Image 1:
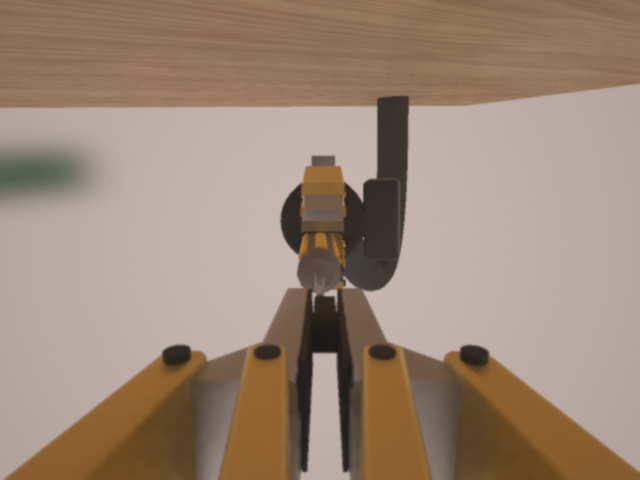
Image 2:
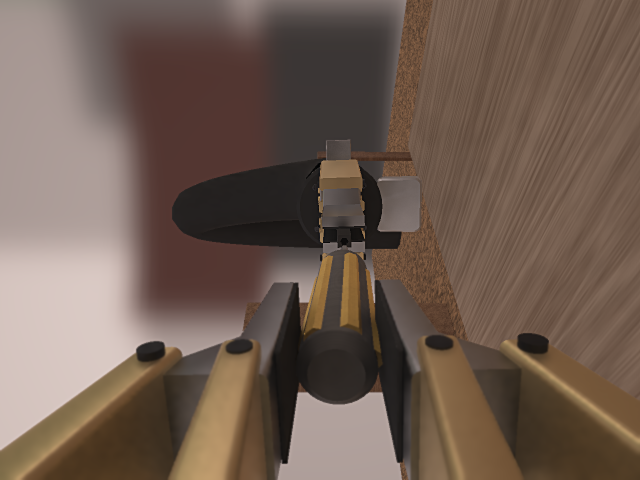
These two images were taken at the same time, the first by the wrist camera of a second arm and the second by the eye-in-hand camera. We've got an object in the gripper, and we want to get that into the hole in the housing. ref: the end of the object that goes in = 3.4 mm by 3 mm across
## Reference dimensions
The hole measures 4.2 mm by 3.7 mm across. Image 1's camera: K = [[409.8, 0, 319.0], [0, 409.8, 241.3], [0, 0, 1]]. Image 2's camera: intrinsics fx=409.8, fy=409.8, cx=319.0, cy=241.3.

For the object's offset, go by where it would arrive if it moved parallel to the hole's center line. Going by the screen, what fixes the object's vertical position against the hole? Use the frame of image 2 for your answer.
Bring it higher
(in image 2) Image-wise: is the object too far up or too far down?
Too far down
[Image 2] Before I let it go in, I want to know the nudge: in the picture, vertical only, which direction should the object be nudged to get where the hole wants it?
Up
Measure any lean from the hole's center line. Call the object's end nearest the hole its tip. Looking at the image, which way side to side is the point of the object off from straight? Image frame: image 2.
Right
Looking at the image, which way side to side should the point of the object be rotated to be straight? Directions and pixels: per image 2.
Left
